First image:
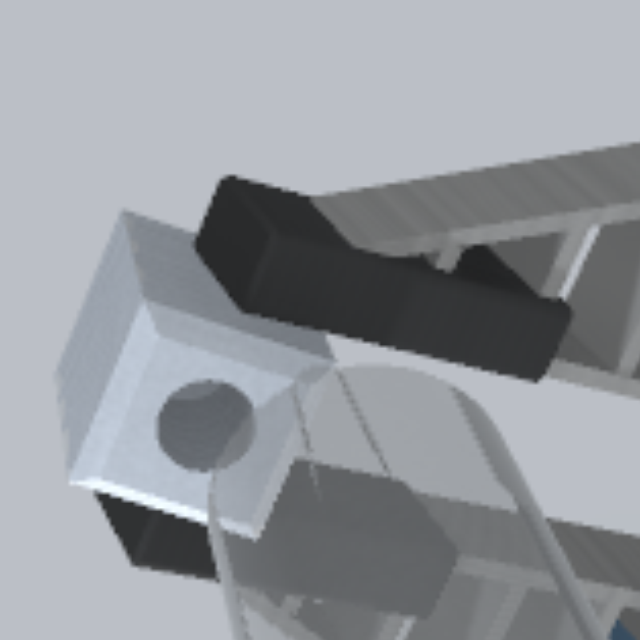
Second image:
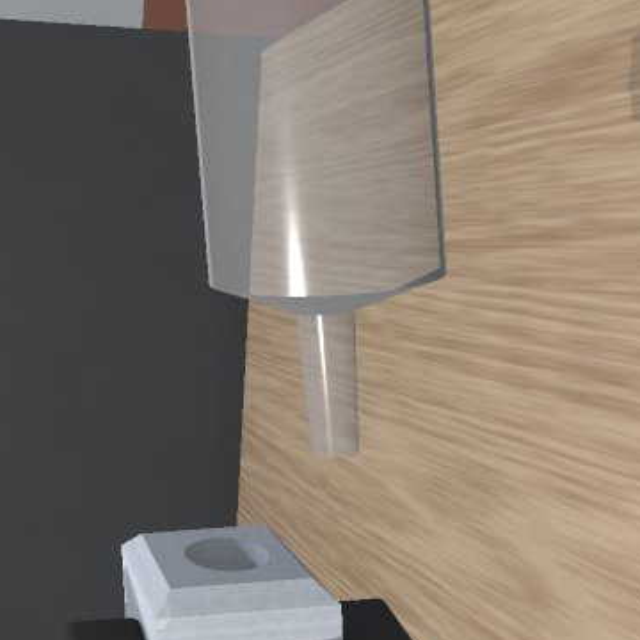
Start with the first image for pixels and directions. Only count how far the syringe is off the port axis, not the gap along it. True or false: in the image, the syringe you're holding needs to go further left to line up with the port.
True
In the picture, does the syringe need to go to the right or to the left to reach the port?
It needs to go to the left.
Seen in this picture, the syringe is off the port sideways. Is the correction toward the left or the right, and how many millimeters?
Toward the left, 9 mm
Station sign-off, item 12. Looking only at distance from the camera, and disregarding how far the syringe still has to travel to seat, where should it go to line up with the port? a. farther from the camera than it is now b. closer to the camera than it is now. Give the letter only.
a
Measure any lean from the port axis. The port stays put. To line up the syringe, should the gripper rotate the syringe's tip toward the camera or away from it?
Rotate the tip 2° away from the camera.
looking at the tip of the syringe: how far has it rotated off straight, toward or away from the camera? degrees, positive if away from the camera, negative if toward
-2°
